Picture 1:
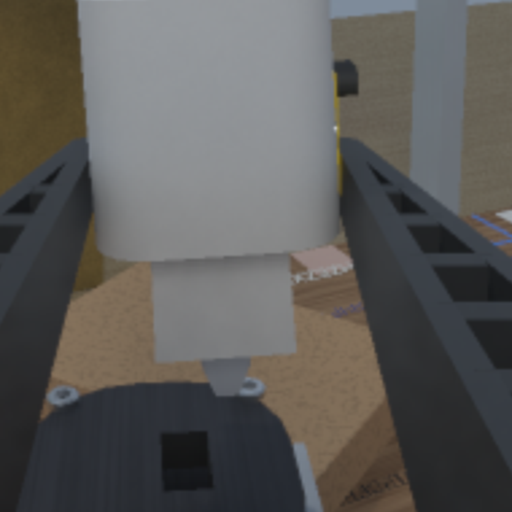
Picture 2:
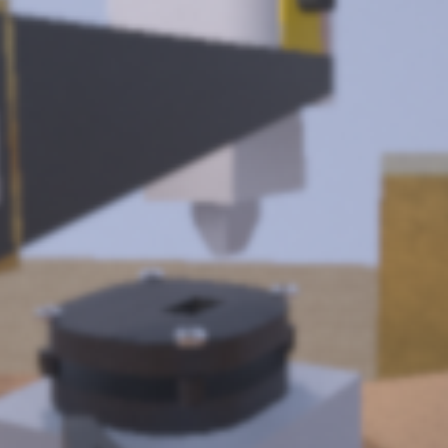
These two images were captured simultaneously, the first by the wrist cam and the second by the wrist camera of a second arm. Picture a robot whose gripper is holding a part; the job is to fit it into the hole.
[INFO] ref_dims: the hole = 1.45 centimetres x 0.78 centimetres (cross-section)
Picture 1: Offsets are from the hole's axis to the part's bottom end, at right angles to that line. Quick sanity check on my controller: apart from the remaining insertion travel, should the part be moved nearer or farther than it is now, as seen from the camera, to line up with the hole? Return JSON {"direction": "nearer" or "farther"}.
{"direction": "nearer"}
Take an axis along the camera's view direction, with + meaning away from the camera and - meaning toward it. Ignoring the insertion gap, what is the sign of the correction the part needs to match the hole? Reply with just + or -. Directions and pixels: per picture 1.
-
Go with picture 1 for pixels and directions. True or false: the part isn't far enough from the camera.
False
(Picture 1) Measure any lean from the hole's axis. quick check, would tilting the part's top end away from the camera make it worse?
yes
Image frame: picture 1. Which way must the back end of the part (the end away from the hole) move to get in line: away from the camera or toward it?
Toward it
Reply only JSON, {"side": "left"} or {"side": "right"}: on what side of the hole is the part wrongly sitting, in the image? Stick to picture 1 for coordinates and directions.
{"side": "right"}
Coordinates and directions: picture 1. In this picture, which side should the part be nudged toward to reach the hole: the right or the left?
It should be nudged toward the left.
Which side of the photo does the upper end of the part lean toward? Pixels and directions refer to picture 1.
The left.
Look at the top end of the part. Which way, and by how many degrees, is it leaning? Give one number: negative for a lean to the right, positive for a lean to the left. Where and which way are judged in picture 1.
+3°
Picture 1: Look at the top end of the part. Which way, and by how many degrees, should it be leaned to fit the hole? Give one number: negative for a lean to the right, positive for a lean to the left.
-3°
